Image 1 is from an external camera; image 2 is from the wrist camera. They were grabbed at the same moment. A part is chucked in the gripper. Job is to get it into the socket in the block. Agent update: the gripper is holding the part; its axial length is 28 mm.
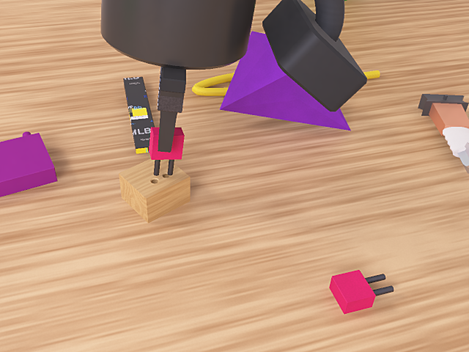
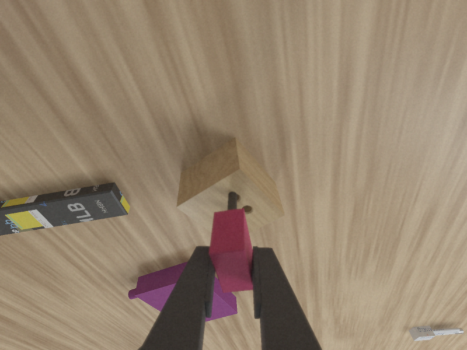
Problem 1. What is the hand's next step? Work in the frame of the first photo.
Tilt the part's tail end 8° left and 5° toward the camera, pivoting on its leading end. Roll it 26° counterclockwise, as seen from its tail end. Shift the part 1.6 mm left and 2.2 mm toward the camera. Then slide it straight in.
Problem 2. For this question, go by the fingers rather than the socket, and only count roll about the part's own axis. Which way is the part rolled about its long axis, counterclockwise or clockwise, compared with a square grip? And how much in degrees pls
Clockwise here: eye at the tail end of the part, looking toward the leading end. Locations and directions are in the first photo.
counterclockwise, 11°
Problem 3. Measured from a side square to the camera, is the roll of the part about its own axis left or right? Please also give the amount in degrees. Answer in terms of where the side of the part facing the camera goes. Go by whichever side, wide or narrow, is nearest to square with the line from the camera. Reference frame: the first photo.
right, 13°
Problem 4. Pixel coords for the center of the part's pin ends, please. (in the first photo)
[163, 174]
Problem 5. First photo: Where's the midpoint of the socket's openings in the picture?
[160, 178]
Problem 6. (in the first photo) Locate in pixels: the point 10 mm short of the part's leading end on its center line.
[164, 159]
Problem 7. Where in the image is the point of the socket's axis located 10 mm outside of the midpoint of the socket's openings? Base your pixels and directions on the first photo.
[159, 164]
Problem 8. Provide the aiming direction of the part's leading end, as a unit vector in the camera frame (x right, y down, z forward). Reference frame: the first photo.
[-0.16, 0.82, 0.54]
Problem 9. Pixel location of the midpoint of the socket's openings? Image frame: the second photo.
[240, 204]
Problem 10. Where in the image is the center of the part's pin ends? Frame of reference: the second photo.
[234, 203]
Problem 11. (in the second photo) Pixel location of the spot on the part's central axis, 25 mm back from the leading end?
[233, 262]
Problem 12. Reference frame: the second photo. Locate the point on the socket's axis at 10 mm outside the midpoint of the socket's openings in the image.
[243, 226]
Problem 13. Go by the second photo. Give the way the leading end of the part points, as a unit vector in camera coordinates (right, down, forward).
[0.02, -0.54, 0.84]
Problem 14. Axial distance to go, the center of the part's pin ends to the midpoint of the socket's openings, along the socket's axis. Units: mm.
1.0 mm
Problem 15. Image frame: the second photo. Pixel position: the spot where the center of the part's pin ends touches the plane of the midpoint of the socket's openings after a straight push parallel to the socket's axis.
[234, 201]
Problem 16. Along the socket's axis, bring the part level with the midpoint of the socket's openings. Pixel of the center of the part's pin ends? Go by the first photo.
[163, 175]
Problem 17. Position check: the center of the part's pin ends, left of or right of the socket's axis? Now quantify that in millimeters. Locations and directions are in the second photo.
left, 2.1 mm
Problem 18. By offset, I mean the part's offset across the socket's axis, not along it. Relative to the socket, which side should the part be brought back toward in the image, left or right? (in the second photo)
Right
